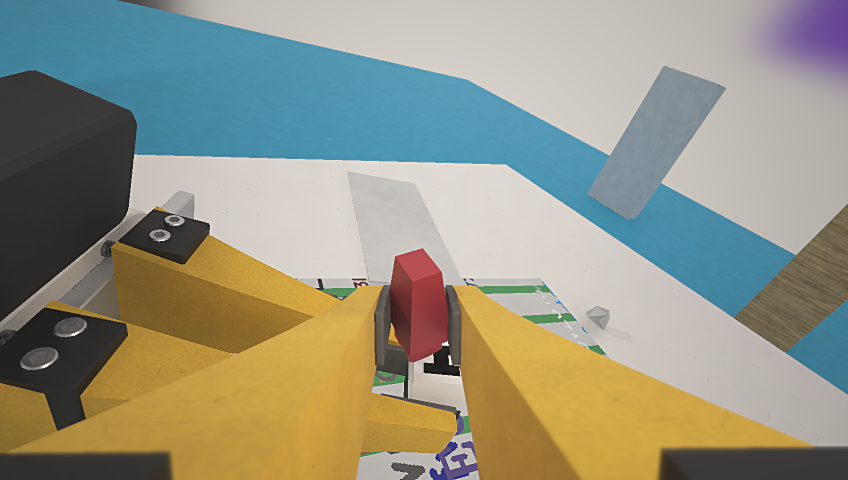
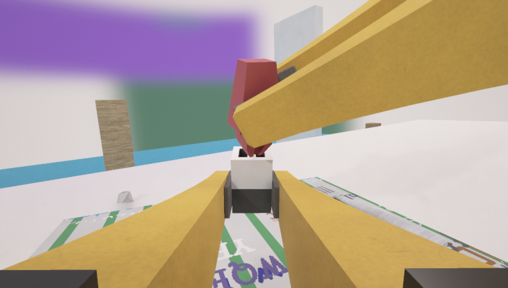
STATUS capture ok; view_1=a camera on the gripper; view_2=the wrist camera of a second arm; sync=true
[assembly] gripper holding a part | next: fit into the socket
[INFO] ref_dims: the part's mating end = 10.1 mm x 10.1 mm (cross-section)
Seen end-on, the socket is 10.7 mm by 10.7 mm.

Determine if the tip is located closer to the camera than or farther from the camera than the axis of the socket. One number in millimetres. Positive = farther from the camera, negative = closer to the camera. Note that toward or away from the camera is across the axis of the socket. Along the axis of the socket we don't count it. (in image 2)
-7

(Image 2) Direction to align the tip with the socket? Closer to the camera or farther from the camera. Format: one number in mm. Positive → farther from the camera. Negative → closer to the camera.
7

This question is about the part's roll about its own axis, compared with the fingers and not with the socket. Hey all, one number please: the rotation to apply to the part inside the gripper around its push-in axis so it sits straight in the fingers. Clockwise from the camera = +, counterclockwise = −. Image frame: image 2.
26°

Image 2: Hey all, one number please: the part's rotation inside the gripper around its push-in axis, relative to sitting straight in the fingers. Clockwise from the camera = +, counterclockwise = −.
-26°

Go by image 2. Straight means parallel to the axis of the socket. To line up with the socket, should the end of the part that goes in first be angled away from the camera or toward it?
toward

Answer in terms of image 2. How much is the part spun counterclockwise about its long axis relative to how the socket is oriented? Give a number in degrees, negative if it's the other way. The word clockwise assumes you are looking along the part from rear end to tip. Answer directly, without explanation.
26

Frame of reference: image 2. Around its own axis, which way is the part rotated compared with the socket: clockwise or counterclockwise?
counterclockwise
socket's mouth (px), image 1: [441, 359]
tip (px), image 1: [417, 352]
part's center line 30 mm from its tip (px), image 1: [417, 275]
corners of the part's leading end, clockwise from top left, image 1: [406, 349], [421, 343], [429, 356], [413, 362]
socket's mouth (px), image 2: [251, 152]
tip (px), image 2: [253, 153]
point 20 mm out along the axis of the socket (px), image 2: [251, 104]
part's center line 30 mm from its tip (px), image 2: [256, 72]
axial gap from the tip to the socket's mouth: 2 mm
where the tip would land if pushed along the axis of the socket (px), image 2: [253, 159]
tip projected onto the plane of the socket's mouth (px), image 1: [416, 358]

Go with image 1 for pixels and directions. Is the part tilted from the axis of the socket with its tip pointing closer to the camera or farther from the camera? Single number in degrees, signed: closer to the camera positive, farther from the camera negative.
-4

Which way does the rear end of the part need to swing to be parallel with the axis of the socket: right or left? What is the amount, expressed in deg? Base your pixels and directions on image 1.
right, 8 deg
